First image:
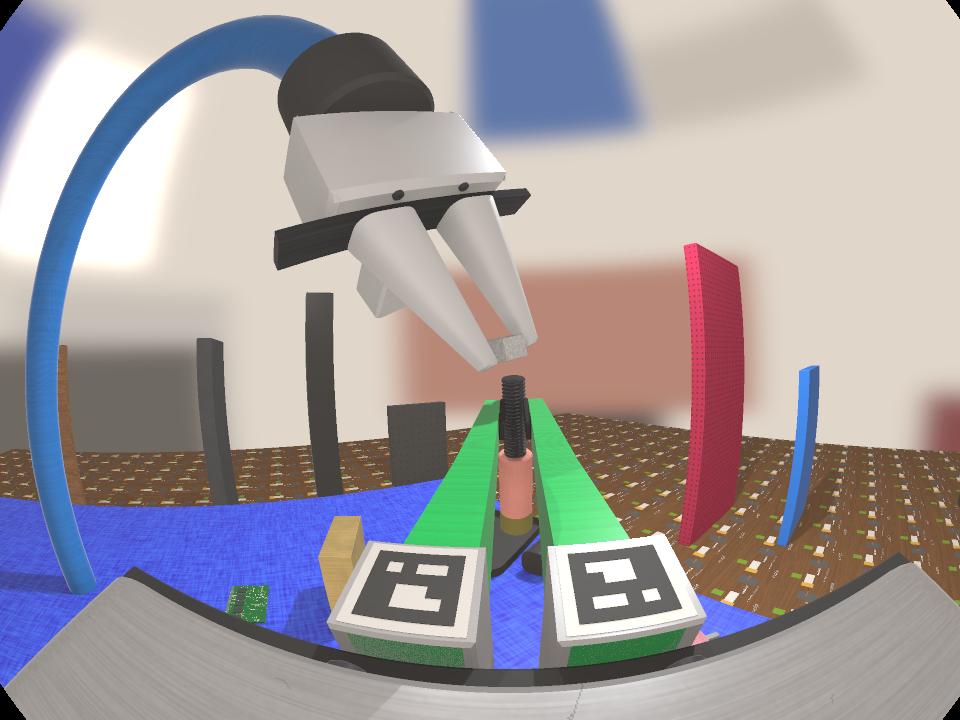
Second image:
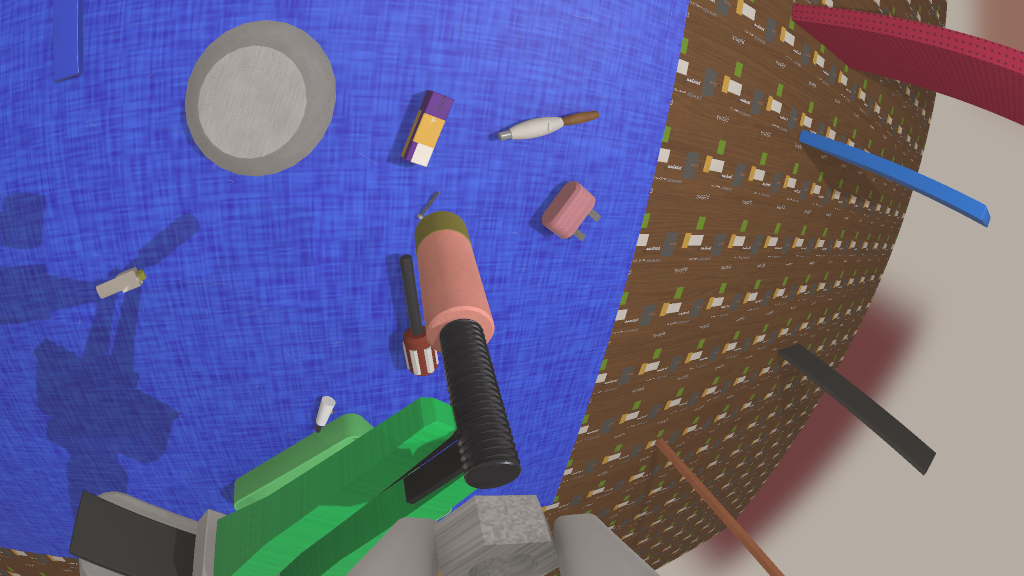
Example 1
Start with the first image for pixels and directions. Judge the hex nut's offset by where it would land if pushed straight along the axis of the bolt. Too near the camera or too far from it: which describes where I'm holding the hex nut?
Too near the camera.

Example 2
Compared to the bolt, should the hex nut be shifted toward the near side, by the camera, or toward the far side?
Toward the far side, 1 mm.

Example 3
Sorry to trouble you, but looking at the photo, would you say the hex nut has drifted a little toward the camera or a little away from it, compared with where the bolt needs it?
toward

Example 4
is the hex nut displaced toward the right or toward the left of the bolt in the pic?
toward the left

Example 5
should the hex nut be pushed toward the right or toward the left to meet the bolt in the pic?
toward the right

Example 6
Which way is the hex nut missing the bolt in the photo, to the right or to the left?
It's missing it to the left.

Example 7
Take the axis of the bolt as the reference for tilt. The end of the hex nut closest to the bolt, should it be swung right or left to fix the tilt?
It should be swung left.

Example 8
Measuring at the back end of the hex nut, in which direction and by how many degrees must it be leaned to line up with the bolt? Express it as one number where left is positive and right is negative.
-9°

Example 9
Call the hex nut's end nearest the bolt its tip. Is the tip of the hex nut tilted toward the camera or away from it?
toward

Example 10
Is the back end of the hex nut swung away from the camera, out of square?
Yes

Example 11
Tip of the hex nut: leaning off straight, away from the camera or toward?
Toward
